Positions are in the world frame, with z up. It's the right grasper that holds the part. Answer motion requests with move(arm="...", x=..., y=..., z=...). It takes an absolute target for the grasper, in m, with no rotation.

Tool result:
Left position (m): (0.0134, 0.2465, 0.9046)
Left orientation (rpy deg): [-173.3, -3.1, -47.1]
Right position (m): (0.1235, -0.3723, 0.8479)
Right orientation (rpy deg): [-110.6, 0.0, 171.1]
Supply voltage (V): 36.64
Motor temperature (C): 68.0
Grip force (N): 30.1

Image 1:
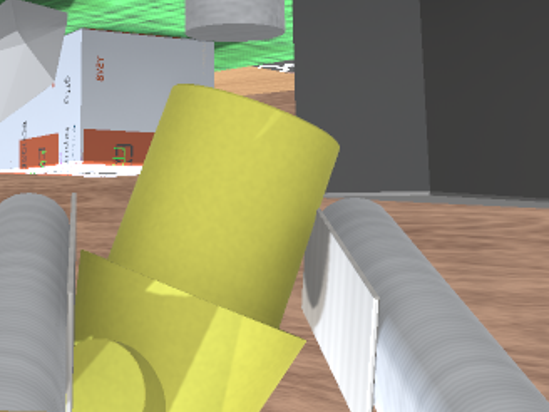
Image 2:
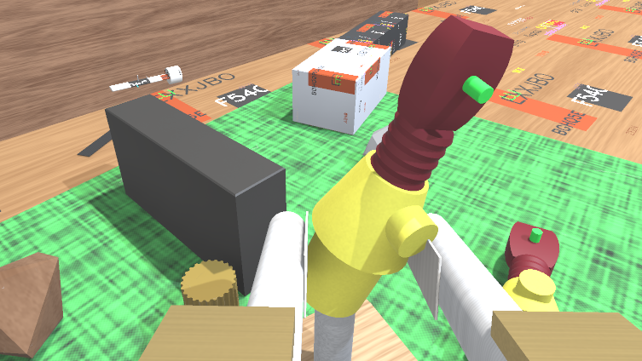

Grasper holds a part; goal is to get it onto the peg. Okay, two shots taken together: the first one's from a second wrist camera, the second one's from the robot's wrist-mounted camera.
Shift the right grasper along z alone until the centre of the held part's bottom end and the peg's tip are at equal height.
move(arm="right", x=0.1235, y=-0.3723, z=0.8367)
